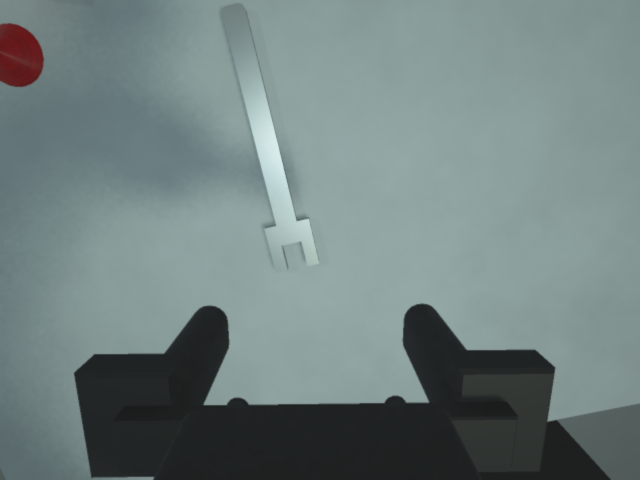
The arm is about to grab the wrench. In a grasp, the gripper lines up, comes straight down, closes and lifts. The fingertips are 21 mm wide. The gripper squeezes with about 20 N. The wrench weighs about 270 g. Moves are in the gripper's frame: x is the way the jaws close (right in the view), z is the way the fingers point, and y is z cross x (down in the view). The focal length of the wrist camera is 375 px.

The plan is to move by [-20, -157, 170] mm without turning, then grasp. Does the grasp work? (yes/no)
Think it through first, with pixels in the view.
Open fingertips: [242, 18] and [330, 18]
Their height above the table: 3 mm
Way in: a finger hits the wrench at [236, 3].
Answer: no
